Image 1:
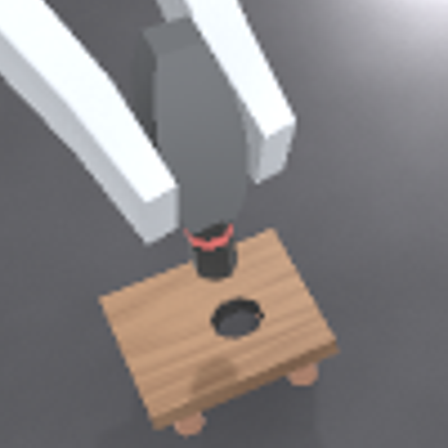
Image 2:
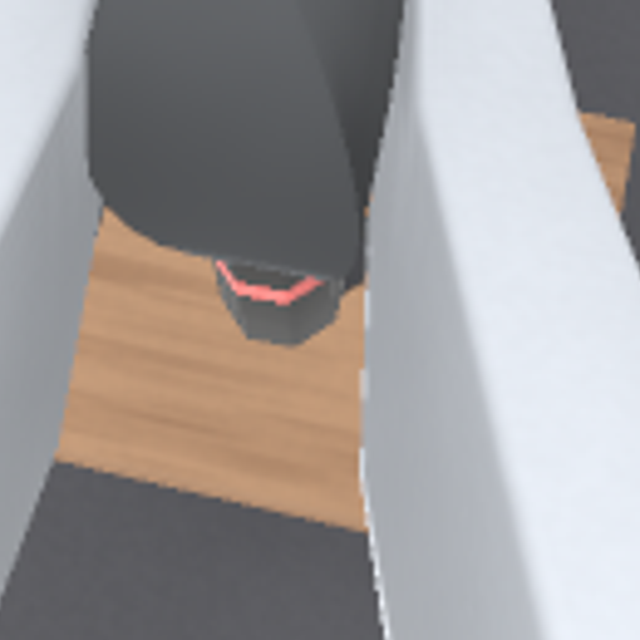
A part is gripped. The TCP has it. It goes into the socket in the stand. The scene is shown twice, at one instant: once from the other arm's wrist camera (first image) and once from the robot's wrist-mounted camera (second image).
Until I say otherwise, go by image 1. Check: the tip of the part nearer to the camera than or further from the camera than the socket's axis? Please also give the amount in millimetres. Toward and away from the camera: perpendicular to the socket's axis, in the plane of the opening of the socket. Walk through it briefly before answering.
Image 1: tip at [216, 265], socket at [236, 317]
Image 2: tip at [284, 288], socket at [303, 240]
Let g be the gap along the axis, d the offset away from image 1's camera, and s the offset to the right in image 1
s ≈ -0.8 mm
In image 1 it looks 9.1 mm out along the axis: 0.65 g + 0.76 d = 9.1
In image 2 it looks -2.8 mm out along the axis: 0.31 g - 0.9 d + 0.3 s = -2.8
Solving: g = 7.6 mm, d = 5.5 mm
=> 5.5 mm further
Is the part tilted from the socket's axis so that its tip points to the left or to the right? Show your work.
Tip at [216, 265]
30 mm back along its center line: [191, 131]
If it were straight, that would be at [176, 133]
The difference has a component of 14.5 px to the right
At about 6.85 px/mm, that's 14.5 / 6.85 = 2.1 mm
Its tail end leans asin(2.1 / 30) = 4° that way, so its tip points to the left
=> left
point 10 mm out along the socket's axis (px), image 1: [225, 278]
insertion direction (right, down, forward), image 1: [0.08, 0.65, 0.76]
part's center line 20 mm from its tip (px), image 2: [263, 156]
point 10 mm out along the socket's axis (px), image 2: [305, 185]
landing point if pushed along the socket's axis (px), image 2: [283, 326]
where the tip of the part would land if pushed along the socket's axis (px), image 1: [225, 295]
